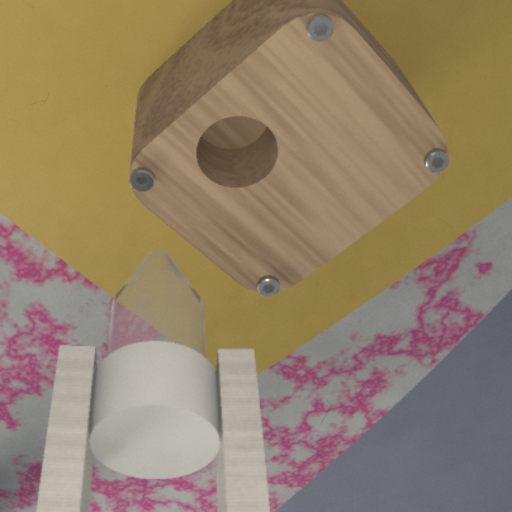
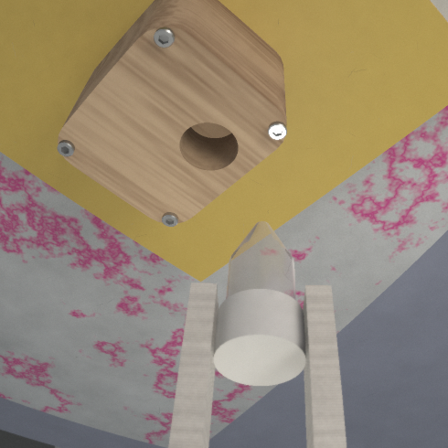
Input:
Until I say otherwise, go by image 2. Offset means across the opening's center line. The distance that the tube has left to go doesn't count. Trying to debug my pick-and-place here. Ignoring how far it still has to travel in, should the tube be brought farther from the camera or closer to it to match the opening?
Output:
Farther
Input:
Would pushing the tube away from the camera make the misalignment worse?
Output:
No
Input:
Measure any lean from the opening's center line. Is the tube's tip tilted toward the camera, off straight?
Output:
No.
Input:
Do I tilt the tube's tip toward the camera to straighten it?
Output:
Yes.
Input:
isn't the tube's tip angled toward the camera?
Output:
no
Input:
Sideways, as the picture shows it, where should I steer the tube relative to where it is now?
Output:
Further left
